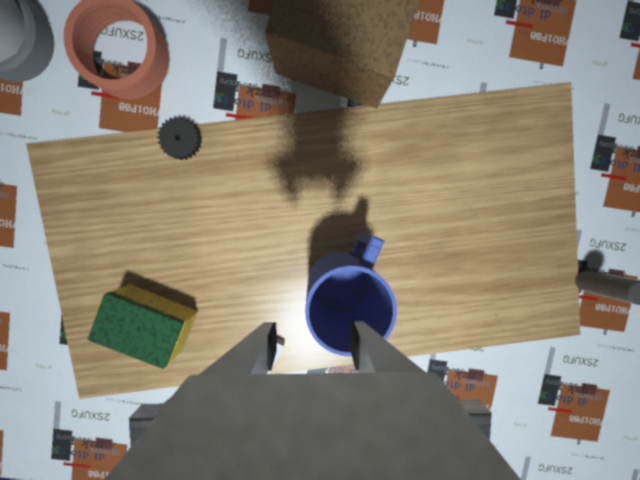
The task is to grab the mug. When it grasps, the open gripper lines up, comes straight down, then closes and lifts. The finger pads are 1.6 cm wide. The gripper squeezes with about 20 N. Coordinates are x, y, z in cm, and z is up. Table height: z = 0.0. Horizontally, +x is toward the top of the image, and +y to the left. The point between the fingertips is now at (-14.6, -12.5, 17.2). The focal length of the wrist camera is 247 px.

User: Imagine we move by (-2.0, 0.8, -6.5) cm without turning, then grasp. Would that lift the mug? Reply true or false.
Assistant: false

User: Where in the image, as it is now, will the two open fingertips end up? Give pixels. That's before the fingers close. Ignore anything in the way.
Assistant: (279, 323) and (328, 322)

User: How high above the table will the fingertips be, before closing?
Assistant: 10.7 cm
